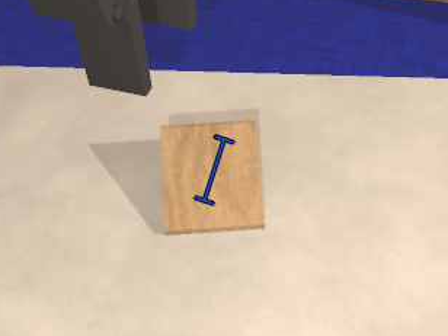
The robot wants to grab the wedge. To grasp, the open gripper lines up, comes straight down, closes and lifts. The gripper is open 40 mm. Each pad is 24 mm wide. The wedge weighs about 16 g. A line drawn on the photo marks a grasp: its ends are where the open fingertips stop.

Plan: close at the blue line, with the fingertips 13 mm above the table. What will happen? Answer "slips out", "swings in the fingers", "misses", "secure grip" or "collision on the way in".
collision on the way in
